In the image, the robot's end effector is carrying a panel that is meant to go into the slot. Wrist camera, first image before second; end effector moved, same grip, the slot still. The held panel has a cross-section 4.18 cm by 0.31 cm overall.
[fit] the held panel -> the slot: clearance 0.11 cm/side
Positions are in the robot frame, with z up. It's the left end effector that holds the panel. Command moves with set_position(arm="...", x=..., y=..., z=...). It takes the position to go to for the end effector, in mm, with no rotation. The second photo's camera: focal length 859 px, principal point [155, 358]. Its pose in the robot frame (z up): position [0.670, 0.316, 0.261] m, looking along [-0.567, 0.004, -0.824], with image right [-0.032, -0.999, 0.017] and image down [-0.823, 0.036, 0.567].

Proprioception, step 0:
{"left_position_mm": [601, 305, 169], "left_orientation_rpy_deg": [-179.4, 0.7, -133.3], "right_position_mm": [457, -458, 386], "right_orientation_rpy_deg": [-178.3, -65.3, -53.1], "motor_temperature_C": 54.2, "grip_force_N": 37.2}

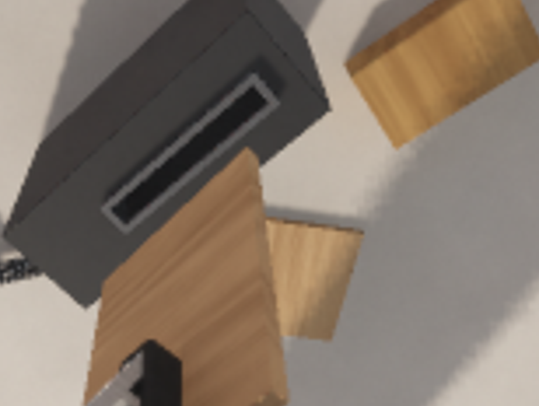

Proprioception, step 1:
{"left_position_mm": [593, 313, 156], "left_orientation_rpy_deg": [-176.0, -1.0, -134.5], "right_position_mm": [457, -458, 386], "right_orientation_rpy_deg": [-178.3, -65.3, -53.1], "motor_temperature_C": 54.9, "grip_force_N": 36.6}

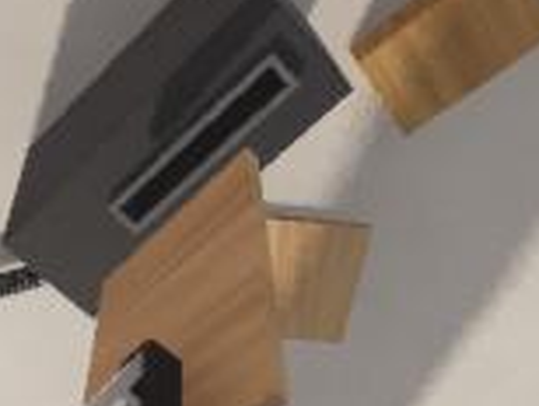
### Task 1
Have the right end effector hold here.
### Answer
set_position(arm="right", x=457, y=-458, z=386)
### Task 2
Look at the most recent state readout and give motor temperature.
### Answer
54.9 C
